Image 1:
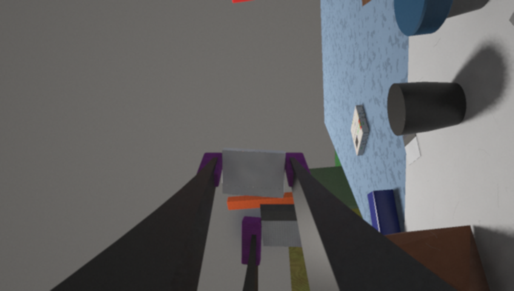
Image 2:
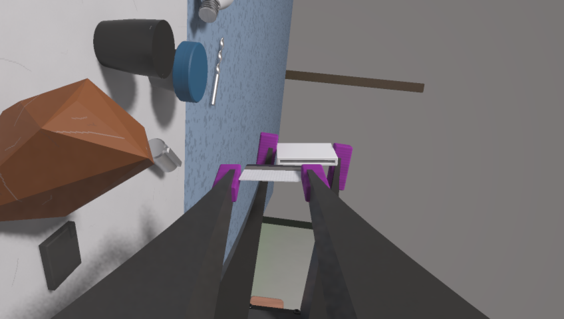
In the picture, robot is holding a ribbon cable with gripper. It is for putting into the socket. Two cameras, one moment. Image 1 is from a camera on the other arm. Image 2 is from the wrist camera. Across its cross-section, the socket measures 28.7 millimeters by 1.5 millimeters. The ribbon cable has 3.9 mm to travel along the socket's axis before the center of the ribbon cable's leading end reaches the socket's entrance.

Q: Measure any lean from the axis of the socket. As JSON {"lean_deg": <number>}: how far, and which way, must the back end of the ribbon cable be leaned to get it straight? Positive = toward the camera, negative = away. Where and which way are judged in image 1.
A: {"lean_deg": 6}
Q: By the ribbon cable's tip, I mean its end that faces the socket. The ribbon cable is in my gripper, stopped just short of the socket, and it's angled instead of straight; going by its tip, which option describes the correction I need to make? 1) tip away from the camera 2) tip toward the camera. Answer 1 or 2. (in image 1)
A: 1
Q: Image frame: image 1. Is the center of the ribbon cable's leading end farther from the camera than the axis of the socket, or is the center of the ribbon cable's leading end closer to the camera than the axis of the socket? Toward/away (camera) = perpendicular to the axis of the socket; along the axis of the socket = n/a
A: closer
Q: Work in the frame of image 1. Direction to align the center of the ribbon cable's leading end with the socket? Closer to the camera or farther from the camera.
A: farther
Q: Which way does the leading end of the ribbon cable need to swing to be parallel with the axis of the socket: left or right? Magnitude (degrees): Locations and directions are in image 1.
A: right, 5 deg
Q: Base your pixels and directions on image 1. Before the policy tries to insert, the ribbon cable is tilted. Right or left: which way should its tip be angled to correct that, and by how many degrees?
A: Right, 5 degrees
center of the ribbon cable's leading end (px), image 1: (286, 204)
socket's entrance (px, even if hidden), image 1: (253, 194)
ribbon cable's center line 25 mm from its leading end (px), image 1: (288, 244)
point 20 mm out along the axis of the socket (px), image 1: (252, 228)
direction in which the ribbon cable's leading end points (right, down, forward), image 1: [-0.08, -0.94, -0.34]
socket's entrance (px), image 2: (307, 161)
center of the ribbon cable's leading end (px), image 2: (273, 165)
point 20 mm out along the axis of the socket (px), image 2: (311, 177)
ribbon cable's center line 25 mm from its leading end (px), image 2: (269, 179)
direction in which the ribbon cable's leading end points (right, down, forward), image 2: [0.06, -0.25, 0.97]
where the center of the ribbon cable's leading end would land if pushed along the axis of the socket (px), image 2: (273, 162)
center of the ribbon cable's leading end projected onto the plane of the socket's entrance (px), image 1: (286, 197)
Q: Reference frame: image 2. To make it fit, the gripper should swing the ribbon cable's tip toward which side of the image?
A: Left
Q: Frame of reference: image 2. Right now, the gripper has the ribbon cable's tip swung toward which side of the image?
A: Right
